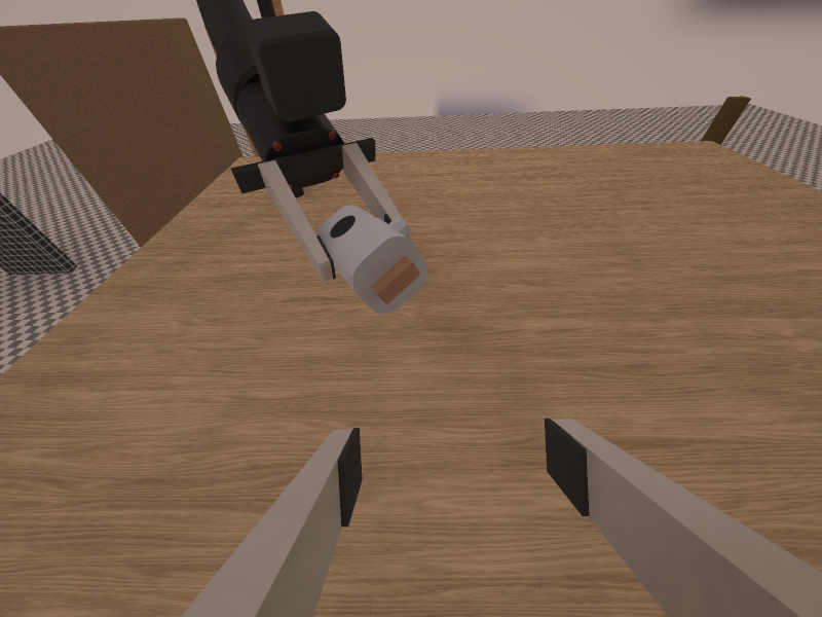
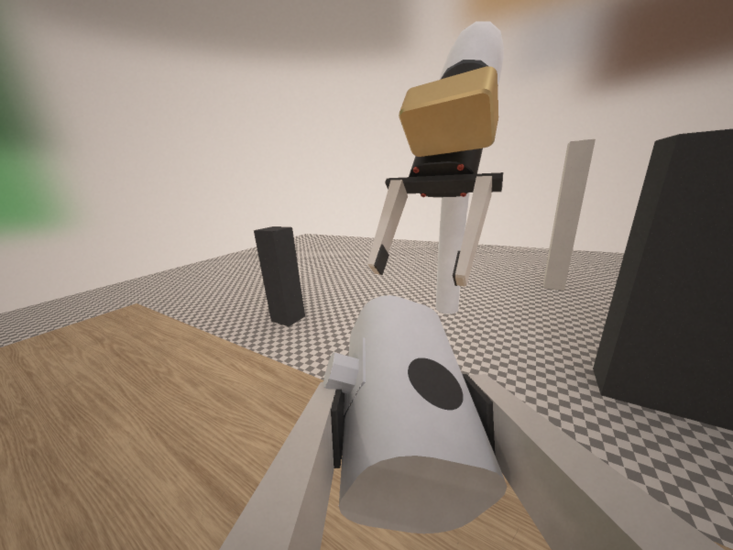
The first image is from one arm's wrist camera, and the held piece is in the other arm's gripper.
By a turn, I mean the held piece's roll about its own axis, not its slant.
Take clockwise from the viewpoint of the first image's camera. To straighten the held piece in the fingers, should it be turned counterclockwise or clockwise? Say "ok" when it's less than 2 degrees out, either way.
clockwise
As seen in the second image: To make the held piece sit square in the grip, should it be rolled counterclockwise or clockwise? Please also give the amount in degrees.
counterclockwise, 24 degrees
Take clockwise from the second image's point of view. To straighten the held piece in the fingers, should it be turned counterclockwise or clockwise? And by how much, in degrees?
counterclockwise, 24 degrees
